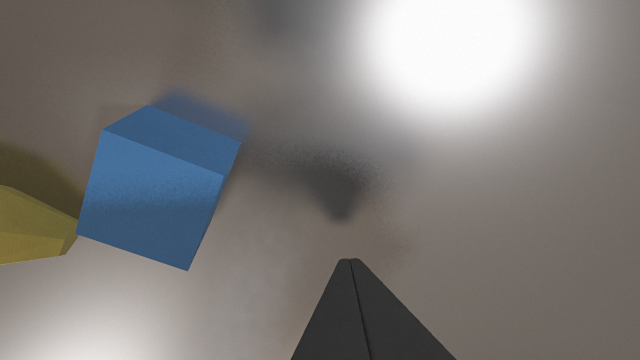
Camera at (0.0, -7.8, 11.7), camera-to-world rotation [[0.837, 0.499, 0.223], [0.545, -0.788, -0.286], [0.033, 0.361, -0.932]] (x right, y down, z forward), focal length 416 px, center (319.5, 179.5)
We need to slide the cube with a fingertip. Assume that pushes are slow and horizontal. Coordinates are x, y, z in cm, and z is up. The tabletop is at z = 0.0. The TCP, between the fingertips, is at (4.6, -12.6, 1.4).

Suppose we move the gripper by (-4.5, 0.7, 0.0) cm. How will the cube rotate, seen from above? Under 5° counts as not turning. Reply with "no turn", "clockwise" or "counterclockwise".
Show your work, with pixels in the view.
The push goes from (349, 263) to (219, 164).
In the view, it goes mostly left.
The center of mass is at (166, 183).
The push's line passes above the center of mass.
Pushing left, above the center of mass, turns it counterclockwise.
Answer: counterclockwise
